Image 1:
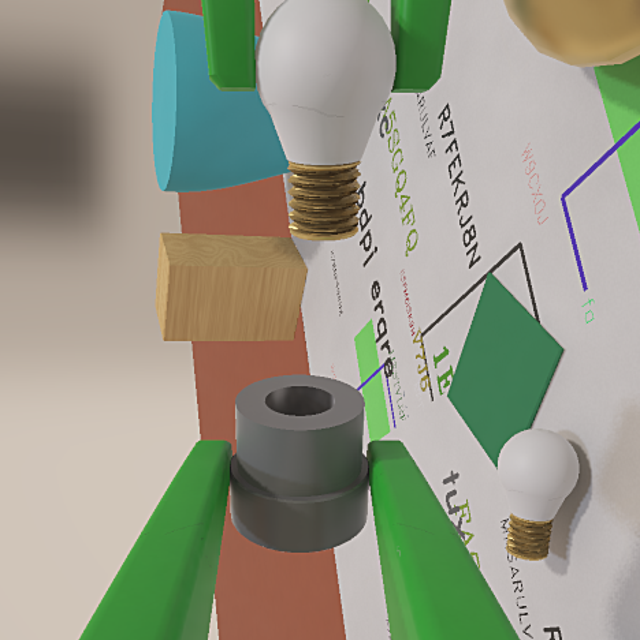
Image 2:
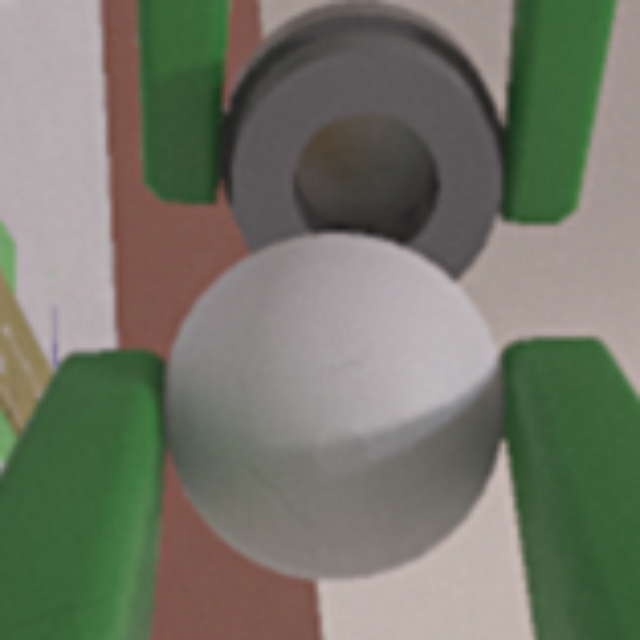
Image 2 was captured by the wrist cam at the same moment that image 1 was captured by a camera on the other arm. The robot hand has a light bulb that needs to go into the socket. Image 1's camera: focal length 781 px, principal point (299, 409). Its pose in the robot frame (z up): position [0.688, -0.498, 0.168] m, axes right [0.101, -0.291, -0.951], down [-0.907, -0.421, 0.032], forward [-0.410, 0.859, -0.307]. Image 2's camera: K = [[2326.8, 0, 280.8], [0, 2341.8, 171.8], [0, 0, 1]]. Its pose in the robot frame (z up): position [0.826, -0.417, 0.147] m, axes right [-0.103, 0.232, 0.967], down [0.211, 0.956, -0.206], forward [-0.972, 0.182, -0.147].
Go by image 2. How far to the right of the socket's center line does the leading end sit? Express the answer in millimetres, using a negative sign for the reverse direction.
-4.1
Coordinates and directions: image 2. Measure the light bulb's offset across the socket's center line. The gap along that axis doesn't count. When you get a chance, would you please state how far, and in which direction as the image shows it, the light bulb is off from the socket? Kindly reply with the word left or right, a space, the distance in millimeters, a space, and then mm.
left 4.1 mm
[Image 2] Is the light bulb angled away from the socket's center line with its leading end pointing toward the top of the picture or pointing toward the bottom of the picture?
down
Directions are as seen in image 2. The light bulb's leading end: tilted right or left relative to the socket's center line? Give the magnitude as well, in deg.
left, 1 deg
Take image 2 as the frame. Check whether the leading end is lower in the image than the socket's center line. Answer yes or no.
yes
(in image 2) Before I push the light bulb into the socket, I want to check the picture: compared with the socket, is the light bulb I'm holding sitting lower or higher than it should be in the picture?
lower
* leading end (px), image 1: (324, 232)
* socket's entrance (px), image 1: (299, 400)
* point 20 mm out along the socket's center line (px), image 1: (300, 292)
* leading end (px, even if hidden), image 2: (322, 317)
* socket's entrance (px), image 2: (366, 185)
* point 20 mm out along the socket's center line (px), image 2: (374, 236)
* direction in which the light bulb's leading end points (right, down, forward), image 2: [-0.01, -0.16, 0.99]
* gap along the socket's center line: 29.2 mm
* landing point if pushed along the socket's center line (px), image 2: (318, 231)
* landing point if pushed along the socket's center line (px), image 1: (320, 390)
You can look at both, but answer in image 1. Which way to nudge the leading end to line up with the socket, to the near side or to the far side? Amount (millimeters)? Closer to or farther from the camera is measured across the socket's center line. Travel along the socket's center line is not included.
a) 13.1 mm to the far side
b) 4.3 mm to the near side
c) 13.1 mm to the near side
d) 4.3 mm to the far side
b
